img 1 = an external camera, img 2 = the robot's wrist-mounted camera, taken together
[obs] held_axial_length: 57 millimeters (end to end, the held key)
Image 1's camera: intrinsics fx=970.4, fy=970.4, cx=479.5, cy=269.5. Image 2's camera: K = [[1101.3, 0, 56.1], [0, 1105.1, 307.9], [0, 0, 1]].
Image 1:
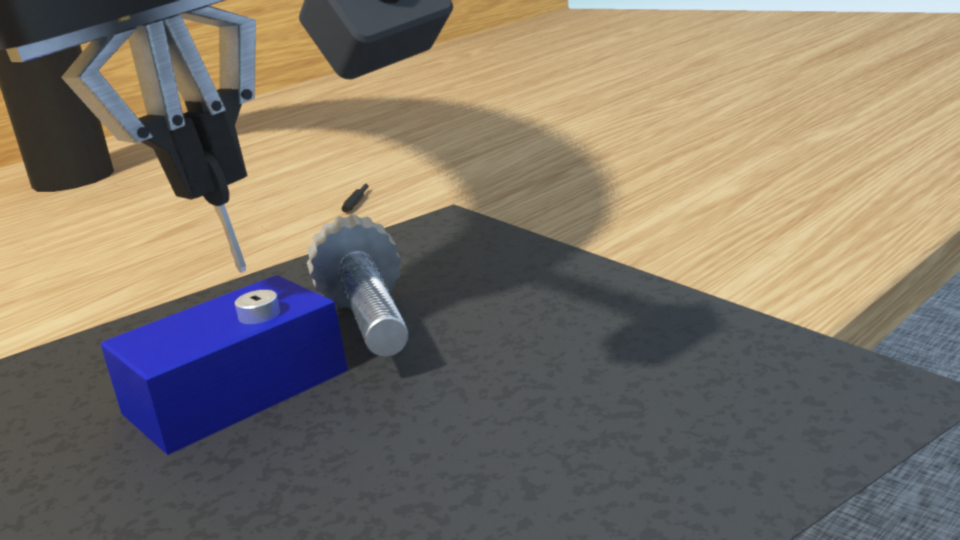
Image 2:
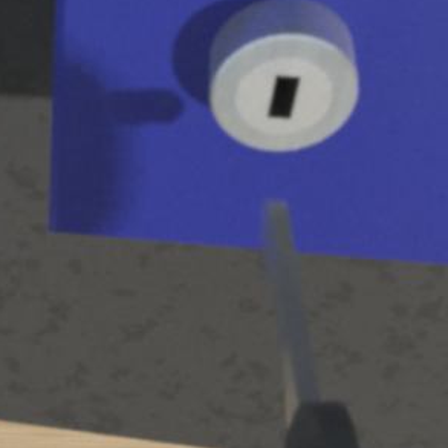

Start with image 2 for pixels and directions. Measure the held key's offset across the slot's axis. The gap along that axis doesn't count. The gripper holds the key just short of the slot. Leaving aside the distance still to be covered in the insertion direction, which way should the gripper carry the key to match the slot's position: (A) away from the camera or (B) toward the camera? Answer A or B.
B

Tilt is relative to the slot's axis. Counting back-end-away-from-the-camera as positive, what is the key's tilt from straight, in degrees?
5 degrees

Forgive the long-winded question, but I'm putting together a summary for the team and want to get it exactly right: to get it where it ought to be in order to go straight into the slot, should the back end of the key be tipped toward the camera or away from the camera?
Toward

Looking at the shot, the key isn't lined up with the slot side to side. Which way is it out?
Left

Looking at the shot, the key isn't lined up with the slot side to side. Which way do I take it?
Right

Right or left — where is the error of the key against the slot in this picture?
Left

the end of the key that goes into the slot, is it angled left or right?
left

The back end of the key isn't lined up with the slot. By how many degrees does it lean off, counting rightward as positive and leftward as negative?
+4°
